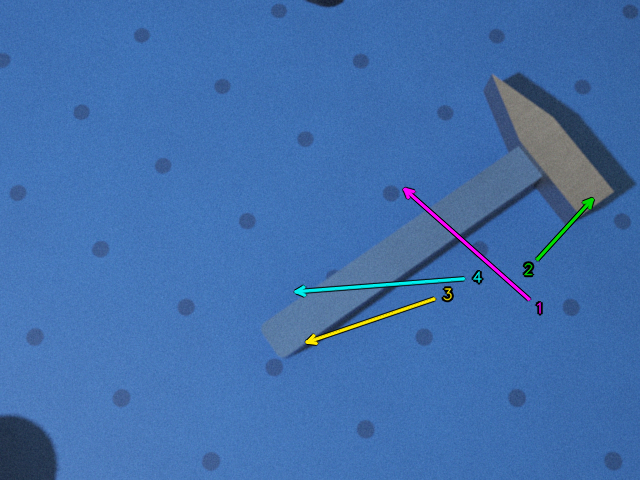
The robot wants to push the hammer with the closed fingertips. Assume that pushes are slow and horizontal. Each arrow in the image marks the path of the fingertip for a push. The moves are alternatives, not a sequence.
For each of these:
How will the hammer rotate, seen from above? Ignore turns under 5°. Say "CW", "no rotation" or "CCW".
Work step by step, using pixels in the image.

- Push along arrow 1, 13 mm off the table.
Center of mass: (531, 167)
Path: (528, 299) to (404, 189)
Looking along the push, its line passes 51 mm left of the center of mass.
Pushing on the left turns it clockwise.
Answer: CW

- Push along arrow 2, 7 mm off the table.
Center of mass: (531, 167)
Path: (537, 259) to (592, 199)
Looking along the push, its line passes 31 mm right of the center of mass.
Pushing on the right turns it counterclockwise.
Answer: CCW
